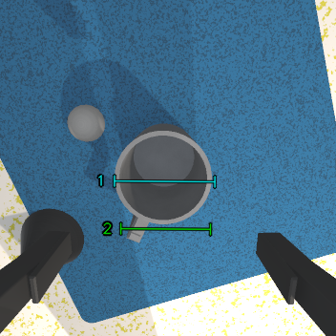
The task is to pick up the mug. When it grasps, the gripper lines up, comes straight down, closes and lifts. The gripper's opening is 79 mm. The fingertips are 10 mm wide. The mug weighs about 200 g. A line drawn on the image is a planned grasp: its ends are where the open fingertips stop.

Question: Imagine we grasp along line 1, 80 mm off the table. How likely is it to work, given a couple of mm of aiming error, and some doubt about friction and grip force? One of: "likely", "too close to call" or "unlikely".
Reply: likely
